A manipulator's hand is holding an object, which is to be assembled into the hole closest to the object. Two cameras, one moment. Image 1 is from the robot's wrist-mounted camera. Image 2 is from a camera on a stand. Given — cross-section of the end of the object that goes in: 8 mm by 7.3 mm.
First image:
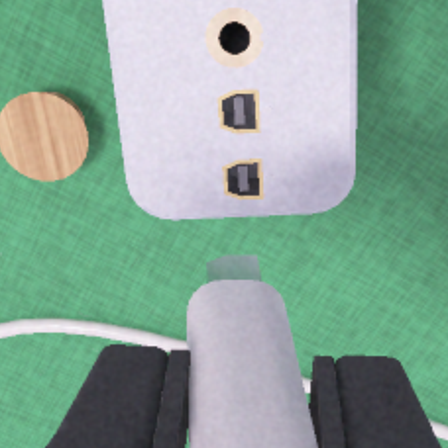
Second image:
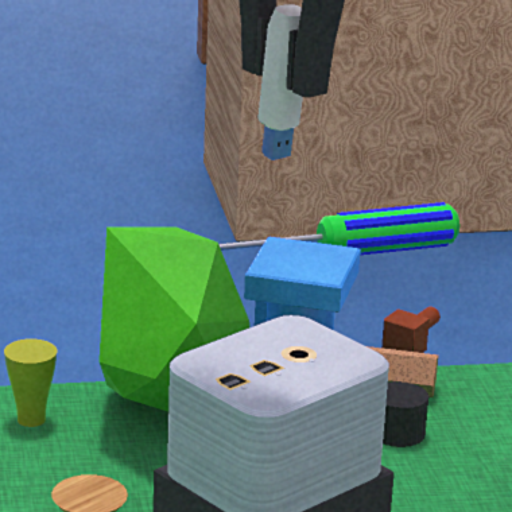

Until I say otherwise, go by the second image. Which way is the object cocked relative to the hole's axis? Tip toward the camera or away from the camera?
Away

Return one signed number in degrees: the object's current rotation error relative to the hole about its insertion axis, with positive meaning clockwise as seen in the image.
6

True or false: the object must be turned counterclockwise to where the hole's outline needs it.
True

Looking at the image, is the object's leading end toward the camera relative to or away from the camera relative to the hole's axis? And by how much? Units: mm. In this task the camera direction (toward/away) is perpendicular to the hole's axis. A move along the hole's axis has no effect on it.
Toward, 1.6 mm

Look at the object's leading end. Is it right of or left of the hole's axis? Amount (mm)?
Left, 0.5 mm

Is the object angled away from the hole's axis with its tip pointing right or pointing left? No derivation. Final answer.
Left

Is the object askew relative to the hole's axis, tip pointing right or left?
Left
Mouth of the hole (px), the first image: [239, 111]
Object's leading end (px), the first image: [230, 279]
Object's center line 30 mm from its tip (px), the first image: [244, 394]
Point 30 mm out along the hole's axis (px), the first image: [235, 154]
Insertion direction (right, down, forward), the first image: [0.01, -0.49, 0.87]
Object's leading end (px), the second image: [274, 154]
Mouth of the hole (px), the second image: [265, 367]
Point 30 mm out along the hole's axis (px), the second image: [269, 292]
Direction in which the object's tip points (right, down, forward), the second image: [-0.05, 0.86, 0.51]
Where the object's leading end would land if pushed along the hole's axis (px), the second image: [264, 369]
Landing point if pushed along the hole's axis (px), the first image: [242, 117]
